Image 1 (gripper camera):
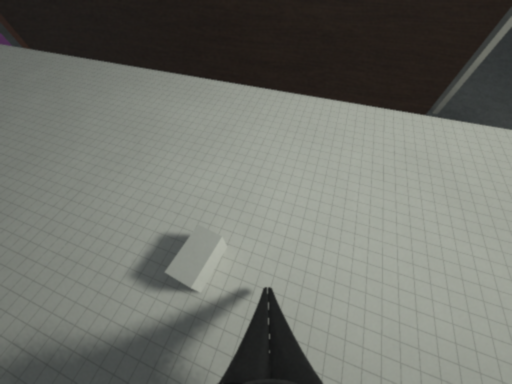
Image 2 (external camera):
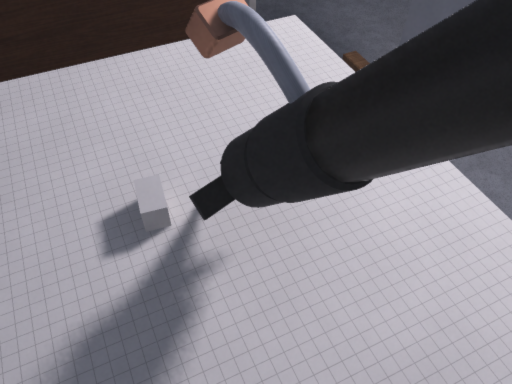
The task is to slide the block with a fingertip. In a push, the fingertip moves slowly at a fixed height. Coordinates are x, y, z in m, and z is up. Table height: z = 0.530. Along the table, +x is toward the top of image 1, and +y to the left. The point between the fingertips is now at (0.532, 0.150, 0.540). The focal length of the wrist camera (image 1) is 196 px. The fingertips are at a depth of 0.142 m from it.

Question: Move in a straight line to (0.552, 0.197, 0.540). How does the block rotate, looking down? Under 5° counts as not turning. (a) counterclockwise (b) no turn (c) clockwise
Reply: b

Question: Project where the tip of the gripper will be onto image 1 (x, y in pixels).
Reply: (207, 261)

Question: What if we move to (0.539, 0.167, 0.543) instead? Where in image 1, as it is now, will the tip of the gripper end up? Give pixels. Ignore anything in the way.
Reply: (244, 278)

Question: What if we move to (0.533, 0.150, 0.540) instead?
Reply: (267, 288)

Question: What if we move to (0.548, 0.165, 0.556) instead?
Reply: (246, 260)
